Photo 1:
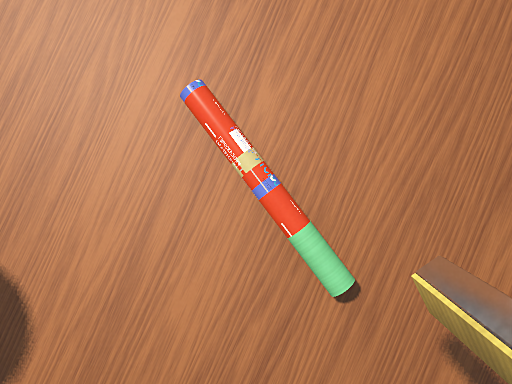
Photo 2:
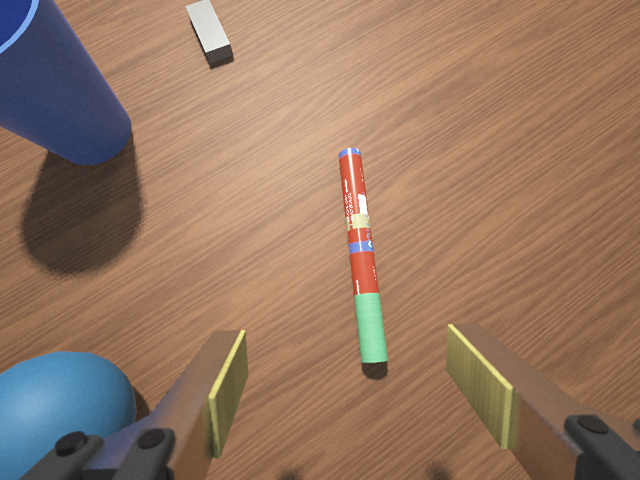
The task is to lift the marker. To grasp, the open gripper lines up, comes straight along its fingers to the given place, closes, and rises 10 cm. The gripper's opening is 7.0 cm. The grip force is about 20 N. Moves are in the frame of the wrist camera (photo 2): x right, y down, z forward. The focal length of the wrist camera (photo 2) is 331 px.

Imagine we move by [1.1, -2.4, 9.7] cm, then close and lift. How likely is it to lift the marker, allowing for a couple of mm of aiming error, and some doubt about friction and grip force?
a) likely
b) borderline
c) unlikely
a

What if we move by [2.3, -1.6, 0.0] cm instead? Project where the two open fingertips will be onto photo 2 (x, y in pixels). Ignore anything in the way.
[312, 305] and [511, 300]

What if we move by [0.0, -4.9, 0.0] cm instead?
[247, 213] and [446, 208]

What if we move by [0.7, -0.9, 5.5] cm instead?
[283, 298] and [418, 294]

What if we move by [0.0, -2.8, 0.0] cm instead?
[247, 271] and [446, 266]

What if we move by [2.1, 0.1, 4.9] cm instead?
[311, 321] and [451, 317]

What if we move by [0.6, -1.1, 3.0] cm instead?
[276, 305] and [433, 301]

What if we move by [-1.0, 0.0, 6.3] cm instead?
[255, 313] and [384, 309]

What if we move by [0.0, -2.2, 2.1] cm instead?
[258, 281] and [426, 277]
